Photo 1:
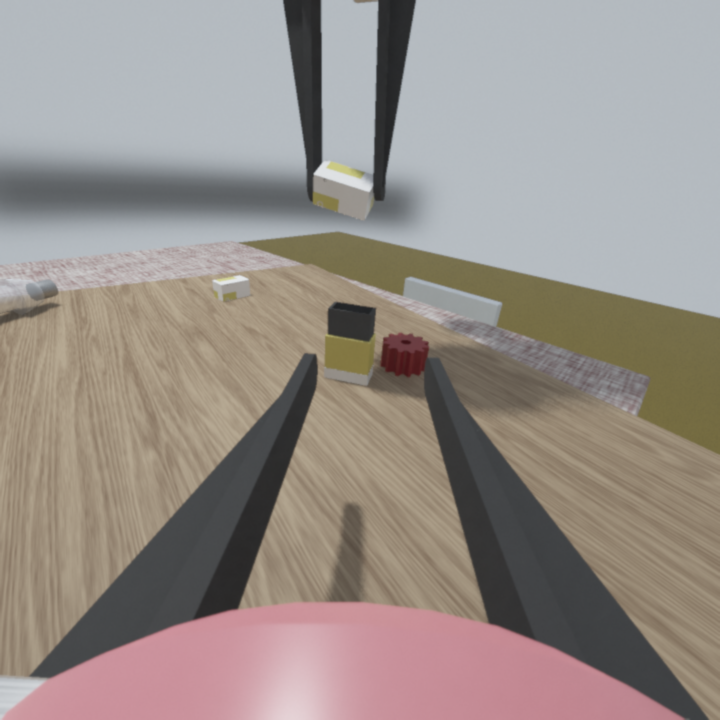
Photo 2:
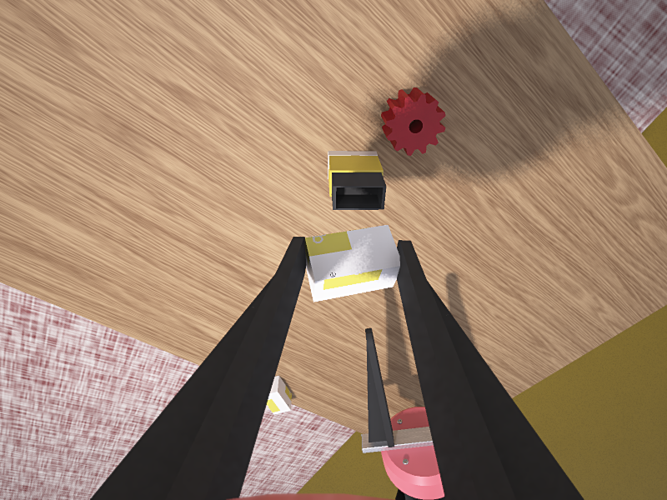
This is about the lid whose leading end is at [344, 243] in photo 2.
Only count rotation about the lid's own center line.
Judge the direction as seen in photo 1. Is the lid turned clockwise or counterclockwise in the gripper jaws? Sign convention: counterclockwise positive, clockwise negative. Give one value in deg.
-6
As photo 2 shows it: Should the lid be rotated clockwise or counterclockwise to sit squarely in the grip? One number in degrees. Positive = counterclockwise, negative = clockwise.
6
